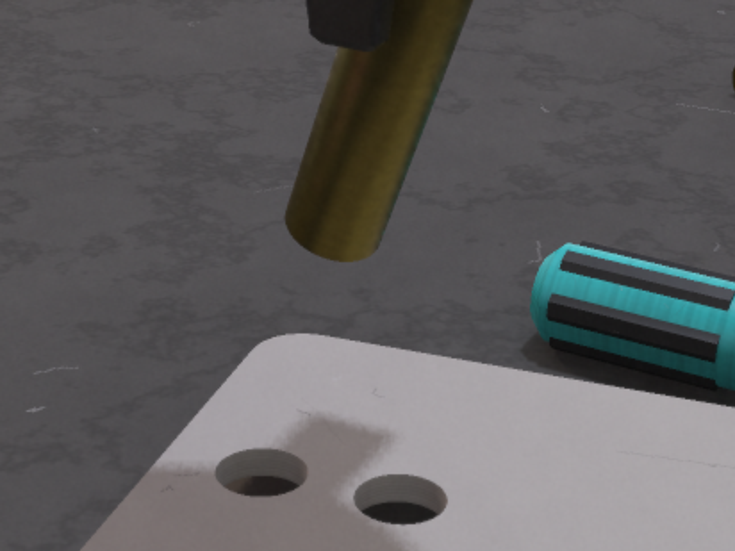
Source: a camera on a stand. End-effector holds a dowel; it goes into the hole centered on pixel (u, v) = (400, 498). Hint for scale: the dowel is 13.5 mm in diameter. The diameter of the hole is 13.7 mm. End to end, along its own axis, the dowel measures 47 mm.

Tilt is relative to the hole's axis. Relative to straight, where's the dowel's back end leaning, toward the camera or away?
It's leaning toward the camera.

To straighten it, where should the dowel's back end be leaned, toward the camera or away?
It should be leaned away from the camera.

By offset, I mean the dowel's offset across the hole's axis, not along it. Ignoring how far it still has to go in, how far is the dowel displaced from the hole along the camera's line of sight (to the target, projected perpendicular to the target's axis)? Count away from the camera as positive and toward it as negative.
+6.1 mm

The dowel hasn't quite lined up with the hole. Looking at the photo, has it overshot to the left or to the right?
It has overshot to the left.

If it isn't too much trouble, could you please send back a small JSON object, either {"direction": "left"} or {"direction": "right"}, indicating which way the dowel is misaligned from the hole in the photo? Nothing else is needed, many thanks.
{"direction": "left"}

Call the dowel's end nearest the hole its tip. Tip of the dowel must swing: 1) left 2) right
2

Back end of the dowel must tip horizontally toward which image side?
Left
